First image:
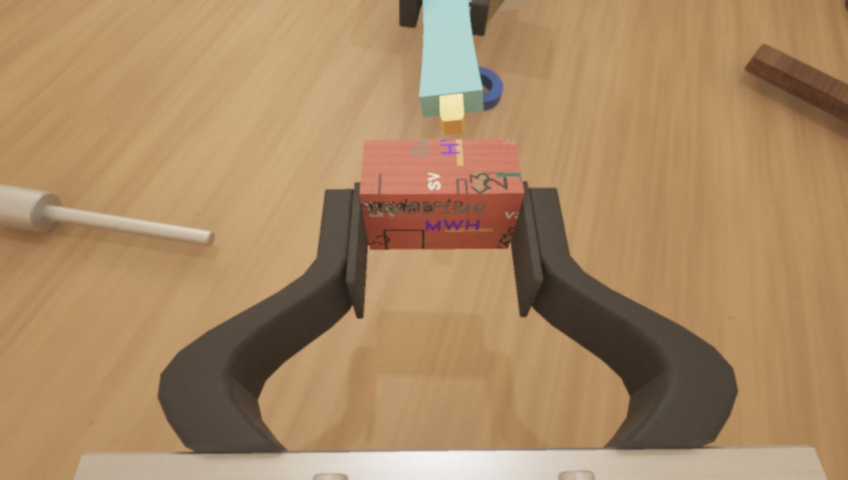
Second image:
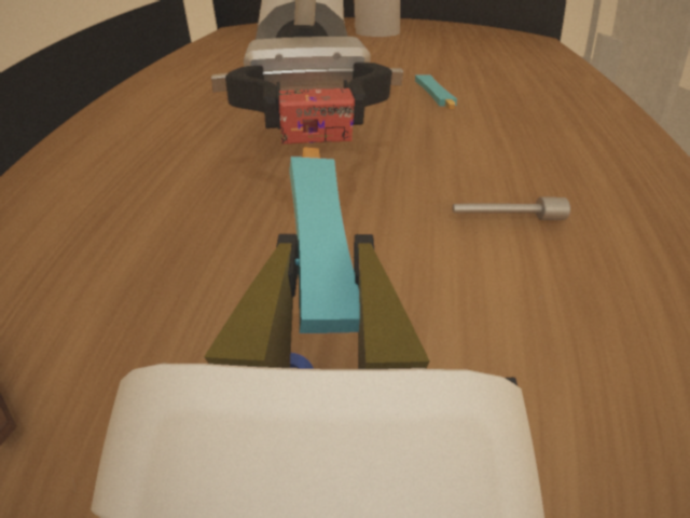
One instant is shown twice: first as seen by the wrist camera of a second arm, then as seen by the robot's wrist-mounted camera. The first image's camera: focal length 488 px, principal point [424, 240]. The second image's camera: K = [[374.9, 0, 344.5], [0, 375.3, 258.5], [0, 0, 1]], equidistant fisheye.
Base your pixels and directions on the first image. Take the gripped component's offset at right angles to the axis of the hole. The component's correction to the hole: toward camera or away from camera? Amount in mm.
Toward camera, 3.4 mm.

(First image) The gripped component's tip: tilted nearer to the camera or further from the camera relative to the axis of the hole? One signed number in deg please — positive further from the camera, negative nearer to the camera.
-3

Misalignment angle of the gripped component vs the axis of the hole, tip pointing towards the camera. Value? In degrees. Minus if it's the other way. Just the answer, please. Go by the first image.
+3

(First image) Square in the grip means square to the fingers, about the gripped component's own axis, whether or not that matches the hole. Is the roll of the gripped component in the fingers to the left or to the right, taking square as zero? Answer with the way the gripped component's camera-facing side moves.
left

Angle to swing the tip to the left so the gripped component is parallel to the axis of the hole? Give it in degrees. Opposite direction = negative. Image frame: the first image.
0

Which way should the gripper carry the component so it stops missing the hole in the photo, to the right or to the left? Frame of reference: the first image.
It should carry it to the left.

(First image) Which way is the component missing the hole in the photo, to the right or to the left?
It's missing it to the right.

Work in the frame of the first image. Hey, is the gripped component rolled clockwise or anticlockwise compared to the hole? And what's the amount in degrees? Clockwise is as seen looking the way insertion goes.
8° clockwise
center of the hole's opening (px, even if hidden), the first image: [450, 171]
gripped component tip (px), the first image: [453, 127]
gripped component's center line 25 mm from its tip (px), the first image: [449, 69]
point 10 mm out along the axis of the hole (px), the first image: [449, 140]
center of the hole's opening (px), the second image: [310, 126]
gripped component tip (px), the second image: [310, 152]
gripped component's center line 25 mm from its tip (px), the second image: [314, 190]
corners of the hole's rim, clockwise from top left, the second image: [302, 120], [318, 119], [318, 133], [302, 133]
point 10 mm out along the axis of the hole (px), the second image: [312, 136]
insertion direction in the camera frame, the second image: [-0.14, -0.72, 0.68]
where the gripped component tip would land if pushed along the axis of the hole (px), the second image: [307, 133]
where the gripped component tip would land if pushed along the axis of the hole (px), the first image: [456, 180]
